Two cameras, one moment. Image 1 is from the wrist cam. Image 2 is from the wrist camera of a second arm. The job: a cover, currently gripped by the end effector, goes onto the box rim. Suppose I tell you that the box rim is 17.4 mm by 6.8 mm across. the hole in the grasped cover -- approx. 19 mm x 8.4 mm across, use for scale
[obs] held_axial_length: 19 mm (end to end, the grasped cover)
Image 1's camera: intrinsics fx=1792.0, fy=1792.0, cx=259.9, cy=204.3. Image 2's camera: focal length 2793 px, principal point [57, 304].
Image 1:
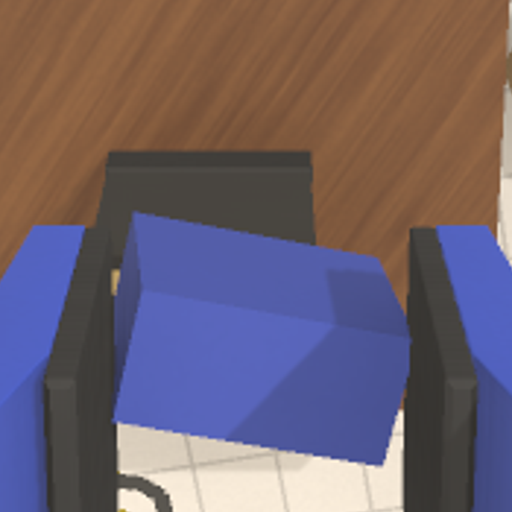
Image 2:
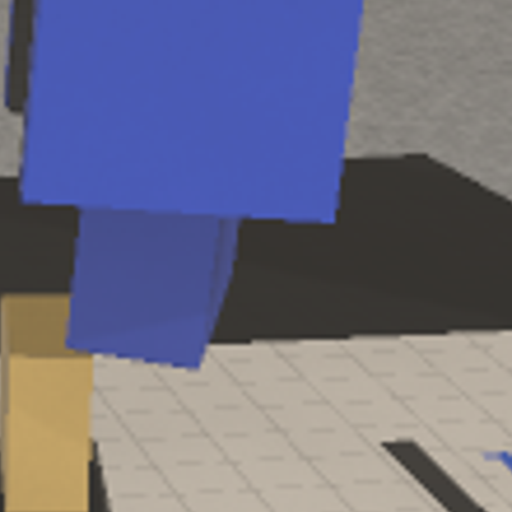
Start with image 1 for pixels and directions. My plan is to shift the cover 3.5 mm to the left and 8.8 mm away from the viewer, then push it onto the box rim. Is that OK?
No. Swing the cover's back end 6° to the left and 4° away from the viewer, pivoting on its leading end. Roll it 13° anticlockwise, as seen from its back end. Then make that move, and slide it straight on.
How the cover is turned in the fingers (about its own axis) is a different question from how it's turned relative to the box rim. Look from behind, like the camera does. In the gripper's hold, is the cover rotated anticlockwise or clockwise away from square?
It's rotated clockwise by 13 degrees.
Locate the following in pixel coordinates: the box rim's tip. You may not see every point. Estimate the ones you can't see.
[198, 368]
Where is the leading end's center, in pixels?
[242, 292]
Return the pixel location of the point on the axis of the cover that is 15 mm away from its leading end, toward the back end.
[259, 359]
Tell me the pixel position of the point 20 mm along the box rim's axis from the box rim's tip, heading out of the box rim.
[190, 483]
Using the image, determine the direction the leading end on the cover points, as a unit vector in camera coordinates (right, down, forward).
[-0.10, -0.30, 0.95]
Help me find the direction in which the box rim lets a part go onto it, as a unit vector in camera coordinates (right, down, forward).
[0.00, -0.37, 0.93]
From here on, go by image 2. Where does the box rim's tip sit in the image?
[45, 325]
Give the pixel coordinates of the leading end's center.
[151, 312]
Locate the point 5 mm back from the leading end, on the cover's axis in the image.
[158, 256]
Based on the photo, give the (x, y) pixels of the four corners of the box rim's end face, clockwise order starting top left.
[1, 294], [79, 295], [93, 357], [9, 357]
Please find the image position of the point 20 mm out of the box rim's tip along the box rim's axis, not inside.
[52, 94]
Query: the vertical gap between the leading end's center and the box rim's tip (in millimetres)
2.5 mm
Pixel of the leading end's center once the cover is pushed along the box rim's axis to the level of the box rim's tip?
[150, 340]
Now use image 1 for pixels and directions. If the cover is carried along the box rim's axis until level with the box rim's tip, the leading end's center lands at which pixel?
[242, 280]
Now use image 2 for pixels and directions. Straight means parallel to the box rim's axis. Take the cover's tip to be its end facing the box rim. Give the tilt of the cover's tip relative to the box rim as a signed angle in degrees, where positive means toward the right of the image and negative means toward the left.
-4°
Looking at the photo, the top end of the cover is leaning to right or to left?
right
